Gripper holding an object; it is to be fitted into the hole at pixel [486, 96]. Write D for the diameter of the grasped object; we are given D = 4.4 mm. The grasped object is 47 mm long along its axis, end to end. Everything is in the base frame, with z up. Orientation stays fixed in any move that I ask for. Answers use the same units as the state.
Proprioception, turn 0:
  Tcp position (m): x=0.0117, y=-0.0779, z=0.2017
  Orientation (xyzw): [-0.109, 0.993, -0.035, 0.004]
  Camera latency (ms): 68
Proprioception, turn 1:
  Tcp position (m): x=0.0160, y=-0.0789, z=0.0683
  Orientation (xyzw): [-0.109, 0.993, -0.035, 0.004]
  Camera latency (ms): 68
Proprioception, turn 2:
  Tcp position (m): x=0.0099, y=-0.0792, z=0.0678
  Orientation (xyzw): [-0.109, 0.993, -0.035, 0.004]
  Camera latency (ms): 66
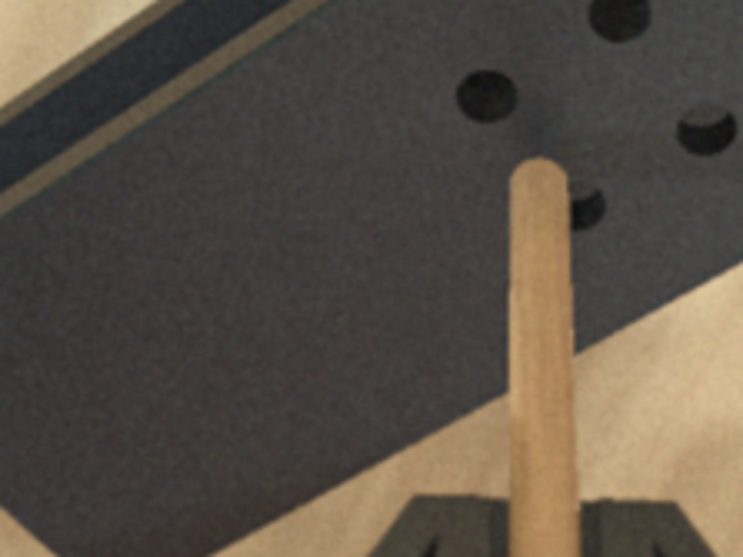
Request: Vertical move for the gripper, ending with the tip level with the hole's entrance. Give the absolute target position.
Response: x=0.0099, y=-0.0792, z=0.0640
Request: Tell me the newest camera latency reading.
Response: 66 ms
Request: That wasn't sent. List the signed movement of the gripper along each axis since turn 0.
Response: x=-0.0018, y=-0.0013, z=-0.1339
